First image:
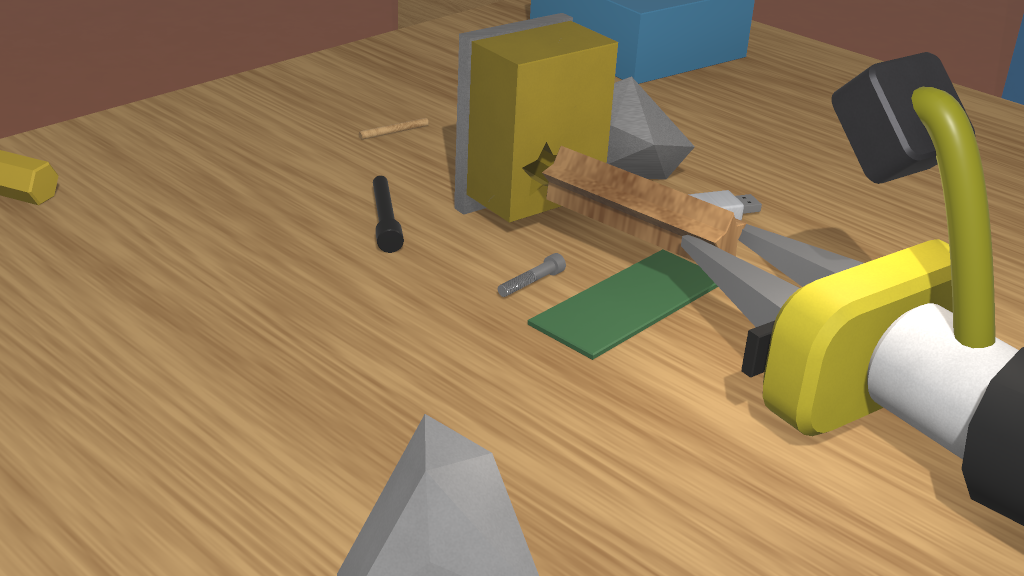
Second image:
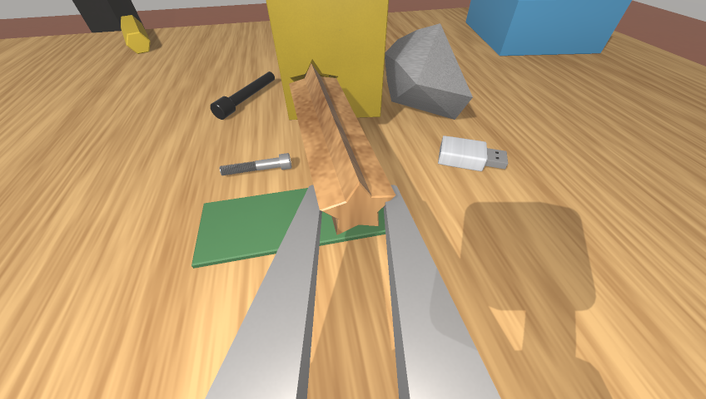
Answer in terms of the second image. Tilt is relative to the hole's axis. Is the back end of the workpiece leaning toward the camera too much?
Yes
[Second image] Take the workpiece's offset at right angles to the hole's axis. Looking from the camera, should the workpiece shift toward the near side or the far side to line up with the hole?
Far side
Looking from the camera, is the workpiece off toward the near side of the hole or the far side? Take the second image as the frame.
Near side
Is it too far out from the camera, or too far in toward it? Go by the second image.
Too far in toward the camera, 2.8 mm.
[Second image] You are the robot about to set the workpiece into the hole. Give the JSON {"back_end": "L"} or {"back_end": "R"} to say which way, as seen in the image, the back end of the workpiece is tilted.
{"back_end": "R"}
